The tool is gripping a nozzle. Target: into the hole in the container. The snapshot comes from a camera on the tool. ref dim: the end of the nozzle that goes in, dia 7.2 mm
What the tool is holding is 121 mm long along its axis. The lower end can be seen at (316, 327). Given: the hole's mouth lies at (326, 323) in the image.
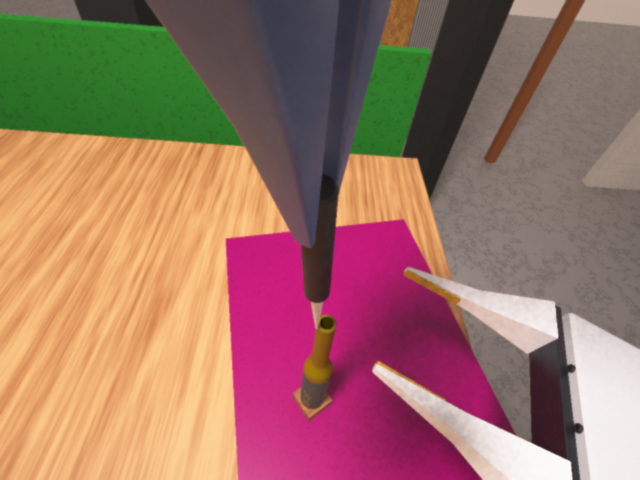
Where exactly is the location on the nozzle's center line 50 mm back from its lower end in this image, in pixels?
(317, 292)
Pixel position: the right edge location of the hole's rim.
(333, 324)
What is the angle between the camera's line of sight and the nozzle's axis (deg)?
18°
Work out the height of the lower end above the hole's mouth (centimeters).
0.0 cm
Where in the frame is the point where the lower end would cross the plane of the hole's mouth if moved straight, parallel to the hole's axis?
(316, 327)
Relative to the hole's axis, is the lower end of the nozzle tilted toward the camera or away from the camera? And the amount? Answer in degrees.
Away, 9°
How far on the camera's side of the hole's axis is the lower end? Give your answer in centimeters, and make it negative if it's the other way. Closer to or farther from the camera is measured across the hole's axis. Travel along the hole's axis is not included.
+0.4
